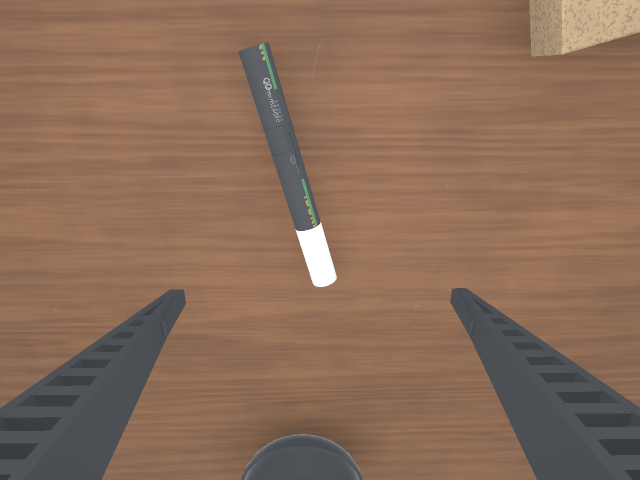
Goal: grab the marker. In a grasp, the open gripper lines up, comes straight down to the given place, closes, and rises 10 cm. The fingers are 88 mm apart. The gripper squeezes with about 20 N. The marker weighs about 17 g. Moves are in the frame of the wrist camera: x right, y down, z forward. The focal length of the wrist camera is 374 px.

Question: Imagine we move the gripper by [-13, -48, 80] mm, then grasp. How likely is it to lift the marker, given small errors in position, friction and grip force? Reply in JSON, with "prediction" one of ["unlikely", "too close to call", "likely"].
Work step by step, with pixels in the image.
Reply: Open fingertips: [213, 186] and [375, 186]
Their height above the table: 22 mm
Way in: clear.
Between the pads: nothing. They close 6 mm short of it.
Answer: {"prediction": "unlikely"}

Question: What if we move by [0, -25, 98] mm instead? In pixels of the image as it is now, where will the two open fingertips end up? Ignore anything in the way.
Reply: [244, 229] and [393, 228]

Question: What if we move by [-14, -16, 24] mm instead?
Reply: [172, 245] and [394, 244]
